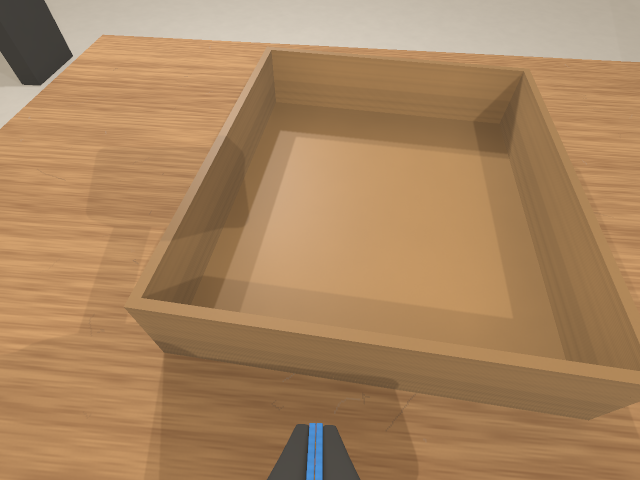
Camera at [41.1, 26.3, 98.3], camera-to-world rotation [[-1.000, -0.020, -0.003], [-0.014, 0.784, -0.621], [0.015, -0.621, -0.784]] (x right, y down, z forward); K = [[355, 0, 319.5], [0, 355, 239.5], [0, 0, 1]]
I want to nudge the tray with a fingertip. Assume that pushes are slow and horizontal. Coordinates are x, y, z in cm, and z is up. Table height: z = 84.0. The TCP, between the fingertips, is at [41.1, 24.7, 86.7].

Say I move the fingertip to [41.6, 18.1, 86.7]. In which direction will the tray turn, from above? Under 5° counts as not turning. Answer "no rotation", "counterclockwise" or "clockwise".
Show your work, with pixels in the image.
The push goes from [315, 448] to [306, 259].
In the image, it goes mostly up.
The center of mass is at [381, 193]. Projected to the push's height, it's at [385, 170].
The push's line passes left of the center of mass.
Pushing up, left of the center of mass, turns it clockwise.
Answer: clockwise
